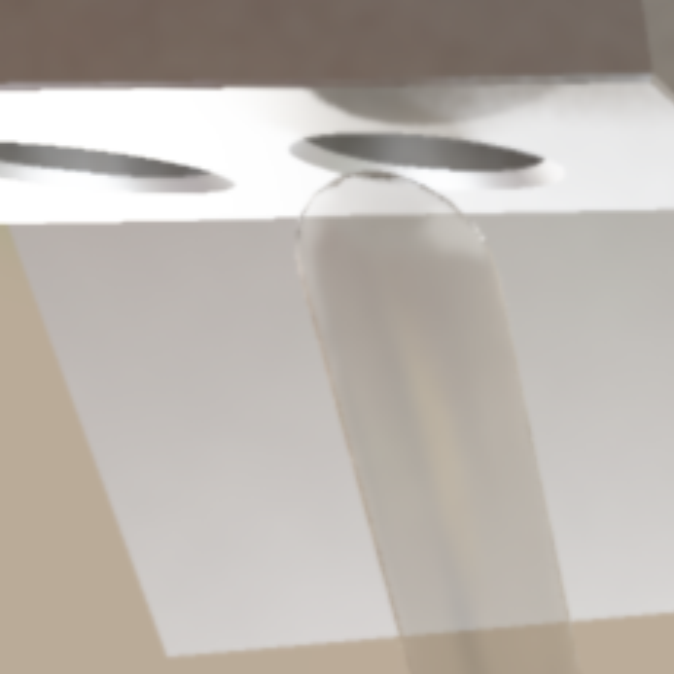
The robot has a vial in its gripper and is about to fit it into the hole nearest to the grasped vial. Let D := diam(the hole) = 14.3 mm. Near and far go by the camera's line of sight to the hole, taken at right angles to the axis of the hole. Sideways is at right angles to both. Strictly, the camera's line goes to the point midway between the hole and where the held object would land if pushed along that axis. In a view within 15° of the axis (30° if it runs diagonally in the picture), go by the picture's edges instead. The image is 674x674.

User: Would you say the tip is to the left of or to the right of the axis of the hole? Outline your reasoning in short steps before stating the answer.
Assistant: Tip at (379, 174), hole at (434, 164)
Gap along the axis ≈ 2.1 mm
Pushed straight in, it lands at (370, 134)
Its miss has a component of 58.8 px to the left
Scale that way ≈ 18.19 px/mm
Offset = 58.8 / 18.19 = 3.2 mm
Answer: left

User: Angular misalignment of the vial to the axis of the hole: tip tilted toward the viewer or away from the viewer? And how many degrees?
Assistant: 0°

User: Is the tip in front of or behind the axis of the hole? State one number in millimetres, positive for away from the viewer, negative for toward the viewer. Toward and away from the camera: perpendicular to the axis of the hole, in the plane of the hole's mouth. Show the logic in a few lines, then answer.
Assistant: Tip at (379, 174), hole at (434, 164)
Gap along the axis ≈ 2.1 mm
Pushed straight in, it lands at (370, 134)
Its miss has a component of 25.7 px toward the viewer
Scale that way ≈ 3.67 px/mm
Offset = 25.7 / 3.67 = 7.0 mm
Answer: -7.0

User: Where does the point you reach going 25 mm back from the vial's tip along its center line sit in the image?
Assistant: (476, 578)

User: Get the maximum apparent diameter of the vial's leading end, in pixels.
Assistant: 42 px

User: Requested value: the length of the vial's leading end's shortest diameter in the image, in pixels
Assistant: 7 px

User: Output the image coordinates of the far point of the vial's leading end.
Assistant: (381, 178)

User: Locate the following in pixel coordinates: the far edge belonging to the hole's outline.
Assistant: (437, 185)

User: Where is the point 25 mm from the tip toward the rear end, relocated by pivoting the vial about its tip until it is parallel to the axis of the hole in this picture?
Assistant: (476, 578)
